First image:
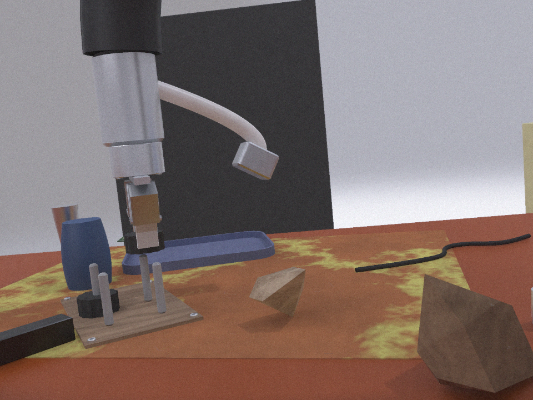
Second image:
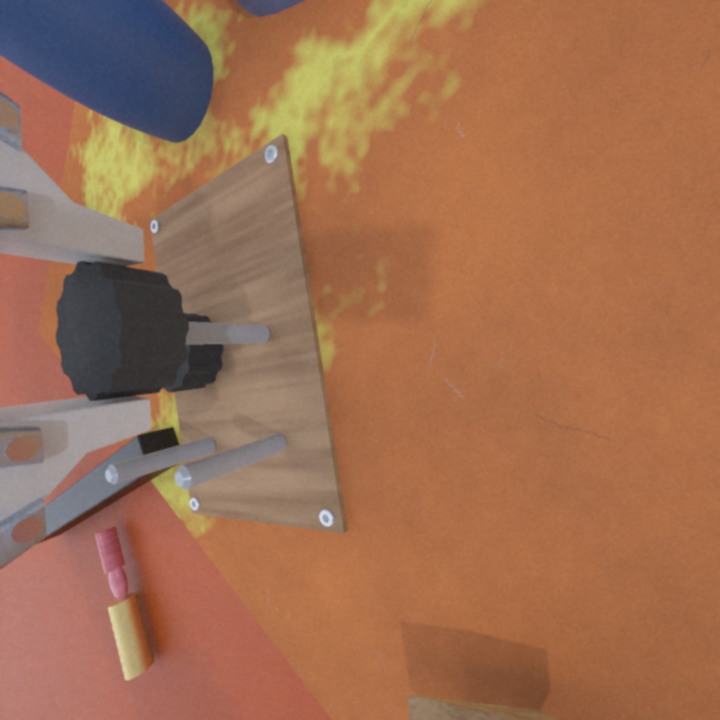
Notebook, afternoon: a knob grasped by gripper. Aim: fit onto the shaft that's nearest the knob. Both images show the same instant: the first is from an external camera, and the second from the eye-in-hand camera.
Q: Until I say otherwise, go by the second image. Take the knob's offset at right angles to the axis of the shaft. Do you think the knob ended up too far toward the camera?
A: Yes
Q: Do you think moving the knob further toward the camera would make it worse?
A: Yes
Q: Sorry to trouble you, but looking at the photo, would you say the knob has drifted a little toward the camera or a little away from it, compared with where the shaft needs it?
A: toward
